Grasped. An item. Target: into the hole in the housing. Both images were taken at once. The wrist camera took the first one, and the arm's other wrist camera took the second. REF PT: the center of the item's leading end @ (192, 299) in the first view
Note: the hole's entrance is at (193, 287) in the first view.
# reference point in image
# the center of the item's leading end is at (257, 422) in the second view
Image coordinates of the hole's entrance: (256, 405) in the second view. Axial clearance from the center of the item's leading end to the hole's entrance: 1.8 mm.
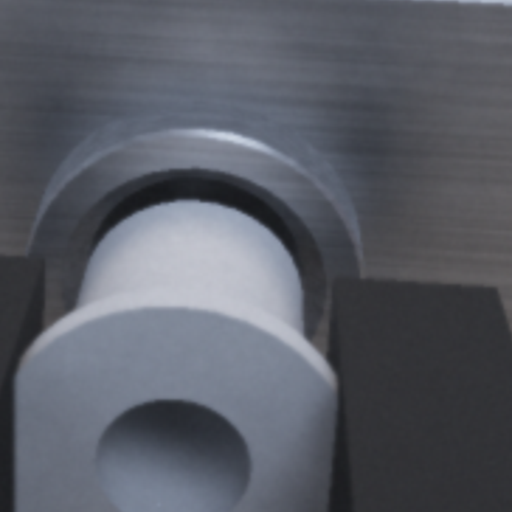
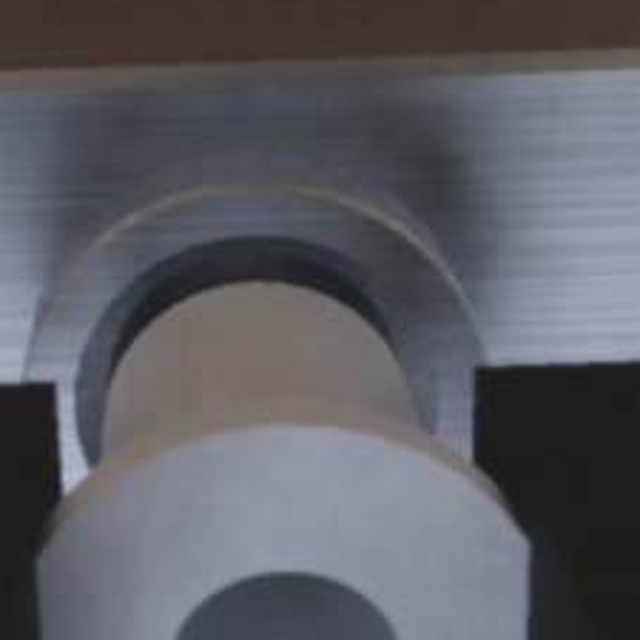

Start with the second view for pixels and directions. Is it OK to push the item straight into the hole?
Yes. It's lined up and straight, so guide it straight in.
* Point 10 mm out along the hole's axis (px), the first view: (184, 364)
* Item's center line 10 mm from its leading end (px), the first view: (183, 378)
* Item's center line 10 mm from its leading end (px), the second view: (270, 536)
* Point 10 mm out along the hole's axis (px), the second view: (268, 513)
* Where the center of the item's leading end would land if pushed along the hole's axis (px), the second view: (255, 405)
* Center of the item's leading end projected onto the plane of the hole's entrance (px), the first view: (193, 287)

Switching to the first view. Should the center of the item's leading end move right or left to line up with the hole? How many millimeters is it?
0 mm
